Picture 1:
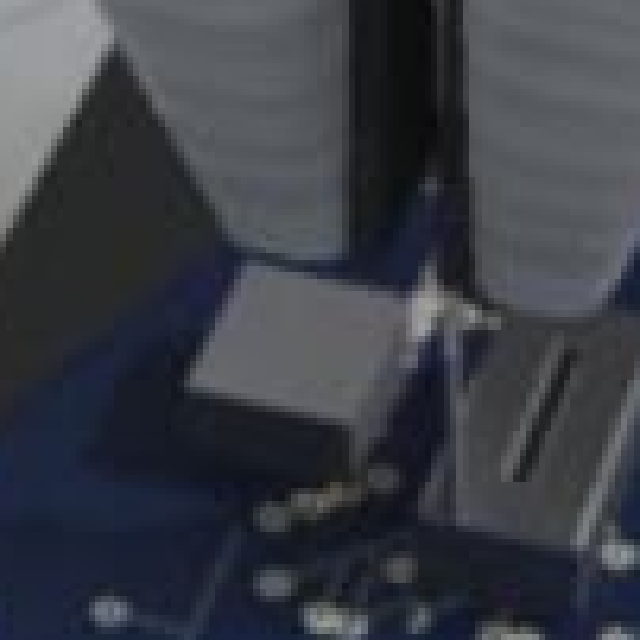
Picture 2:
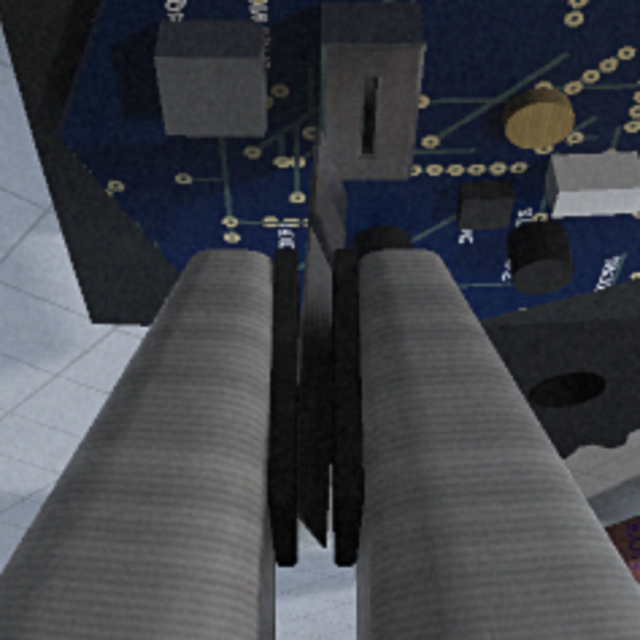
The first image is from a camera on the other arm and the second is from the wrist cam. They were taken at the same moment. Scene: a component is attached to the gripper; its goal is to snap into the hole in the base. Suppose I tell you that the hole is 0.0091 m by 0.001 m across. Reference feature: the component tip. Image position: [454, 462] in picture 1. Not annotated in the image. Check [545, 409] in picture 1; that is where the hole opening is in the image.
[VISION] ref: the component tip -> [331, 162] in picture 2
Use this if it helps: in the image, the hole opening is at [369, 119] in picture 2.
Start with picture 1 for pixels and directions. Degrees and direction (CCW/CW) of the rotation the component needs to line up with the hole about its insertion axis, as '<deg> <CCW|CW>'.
15 CW
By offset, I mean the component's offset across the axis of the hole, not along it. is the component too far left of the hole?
yes
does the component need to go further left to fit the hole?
no
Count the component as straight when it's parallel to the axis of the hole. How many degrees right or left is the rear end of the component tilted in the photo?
3° left.
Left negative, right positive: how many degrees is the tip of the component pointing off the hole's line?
3°
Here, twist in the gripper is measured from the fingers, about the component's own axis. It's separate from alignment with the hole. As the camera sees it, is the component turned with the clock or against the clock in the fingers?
against
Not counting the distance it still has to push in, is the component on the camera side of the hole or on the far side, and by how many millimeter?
On the camera side, 4 mm.
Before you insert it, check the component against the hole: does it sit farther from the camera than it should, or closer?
Closer
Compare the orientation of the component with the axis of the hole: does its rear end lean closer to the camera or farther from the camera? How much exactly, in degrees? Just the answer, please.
2° farther
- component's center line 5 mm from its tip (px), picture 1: [452, 380]
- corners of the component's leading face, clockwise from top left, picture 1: [451, 398], [460, 398], [457, 527], [447, 527]
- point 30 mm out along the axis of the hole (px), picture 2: [386, 480]
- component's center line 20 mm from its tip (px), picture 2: [317, 375]
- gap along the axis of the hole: 0 mm
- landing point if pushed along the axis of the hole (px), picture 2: [331, 159]
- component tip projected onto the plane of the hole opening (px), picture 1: [454, 467]
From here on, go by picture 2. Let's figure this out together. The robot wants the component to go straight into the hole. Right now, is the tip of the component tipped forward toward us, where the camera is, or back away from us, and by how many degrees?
Back away from us, 2 degrees.
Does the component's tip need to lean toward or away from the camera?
It needs to lean toward the camera.
